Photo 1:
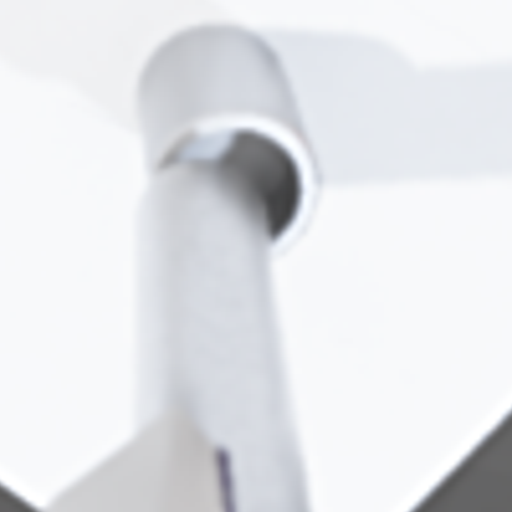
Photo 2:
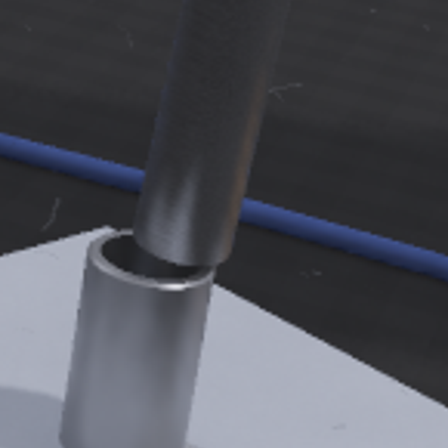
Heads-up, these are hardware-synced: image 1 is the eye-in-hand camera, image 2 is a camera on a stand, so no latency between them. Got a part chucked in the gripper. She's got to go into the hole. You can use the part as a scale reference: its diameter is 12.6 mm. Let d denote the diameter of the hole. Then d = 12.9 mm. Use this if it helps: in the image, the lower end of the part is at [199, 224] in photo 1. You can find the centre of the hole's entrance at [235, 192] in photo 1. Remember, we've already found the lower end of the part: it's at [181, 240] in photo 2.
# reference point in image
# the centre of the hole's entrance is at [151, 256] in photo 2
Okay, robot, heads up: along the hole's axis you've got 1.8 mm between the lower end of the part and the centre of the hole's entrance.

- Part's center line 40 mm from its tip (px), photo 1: [212, 382]
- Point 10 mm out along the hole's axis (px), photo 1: [244, 233]
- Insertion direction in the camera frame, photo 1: [-0.05, -0.50, 0.86]
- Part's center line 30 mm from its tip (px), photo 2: [231, 23]
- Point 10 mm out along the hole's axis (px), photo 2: [163, 182]
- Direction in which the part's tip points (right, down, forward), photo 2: [-0.16, 0.92, 0.36]
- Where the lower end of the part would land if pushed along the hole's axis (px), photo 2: [179, 253]
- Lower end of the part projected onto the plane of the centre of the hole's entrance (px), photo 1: [198, 216]

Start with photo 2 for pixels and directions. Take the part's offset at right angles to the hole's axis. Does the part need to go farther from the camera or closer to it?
Closer to the camera, by 2.4 mm.

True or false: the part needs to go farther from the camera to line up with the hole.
False

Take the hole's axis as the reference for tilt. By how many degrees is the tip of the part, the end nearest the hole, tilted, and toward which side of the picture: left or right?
3° to the left

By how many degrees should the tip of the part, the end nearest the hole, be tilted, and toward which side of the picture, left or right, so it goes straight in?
3° to the right

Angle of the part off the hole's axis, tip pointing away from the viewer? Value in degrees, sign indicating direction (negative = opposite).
4

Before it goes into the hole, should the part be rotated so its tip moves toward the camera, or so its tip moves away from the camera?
It should be rotated so its tip moves toward the camera.
